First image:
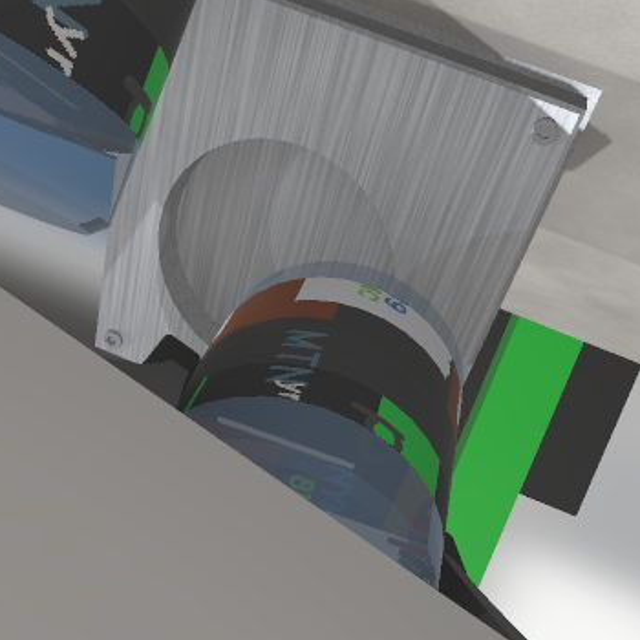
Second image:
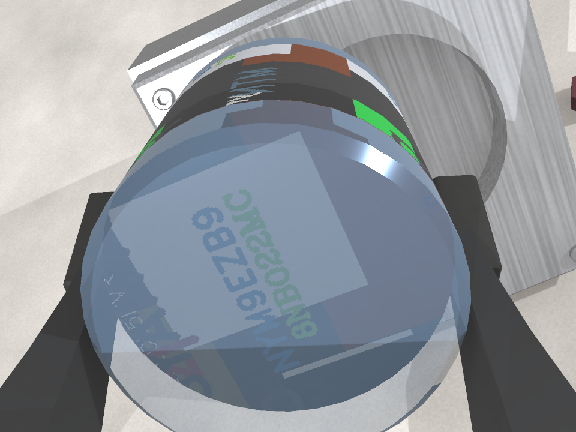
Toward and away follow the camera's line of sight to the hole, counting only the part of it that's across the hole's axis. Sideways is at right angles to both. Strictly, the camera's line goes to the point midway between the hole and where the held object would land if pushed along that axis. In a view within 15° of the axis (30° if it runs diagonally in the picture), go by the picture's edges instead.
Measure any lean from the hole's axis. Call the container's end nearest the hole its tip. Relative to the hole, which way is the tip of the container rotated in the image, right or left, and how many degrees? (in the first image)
Left, 4 degrees

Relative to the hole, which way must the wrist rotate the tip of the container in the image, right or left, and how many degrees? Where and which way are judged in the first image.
Right, 4 degrees

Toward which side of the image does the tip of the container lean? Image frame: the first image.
Left

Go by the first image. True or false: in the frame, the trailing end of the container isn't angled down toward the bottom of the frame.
False

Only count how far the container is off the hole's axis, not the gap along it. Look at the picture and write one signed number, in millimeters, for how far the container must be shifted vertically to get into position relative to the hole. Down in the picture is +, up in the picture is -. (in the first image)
-18.7 mm

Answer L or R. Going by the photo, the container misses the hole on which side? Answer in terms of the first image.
R
